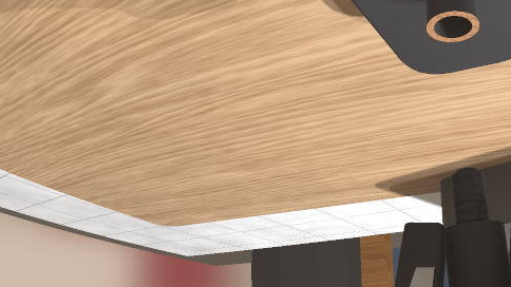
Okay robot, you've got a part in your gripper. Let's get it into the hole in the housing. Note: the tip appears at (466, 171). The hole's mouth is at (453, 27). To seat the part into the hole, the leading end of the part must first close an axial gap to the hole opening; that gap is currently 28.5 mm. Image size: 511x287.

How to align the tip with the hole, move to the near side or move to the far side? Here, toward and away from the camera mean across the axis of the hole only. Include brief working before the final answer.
Tip at (466, 171), hole at (453, 27)
Gap along the axis ≈ 28.5 mm
Pushed straight in, it lands at (458, 69)
Its miss has a component of 42.6 px to the far side
Scale that way ≈ 2.18 px/mm
Offset = 42.6 / 2.18 = 19.5 mm
Answer: near side
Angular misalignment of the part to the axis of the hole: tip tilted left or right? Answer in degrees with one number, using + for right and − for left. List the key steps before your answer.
Tip at (466, 171)
20 mm back along its center line: (476, 252)
If it were straight, that would be at (473, 253)
The difference has a component of 3.3 px right
At about 4.32 px/mm, that's 3.3 / 4.32 = 0.8 mm
Its tail end leans asin(0.8 / 20) = 2° that way, so its tip points left
Answer: -2
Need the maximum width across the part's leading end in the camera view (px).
23 px
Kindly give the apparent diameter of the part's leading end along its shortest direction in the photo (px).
7 px
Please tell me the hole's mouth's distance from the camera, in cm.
11.2 cm
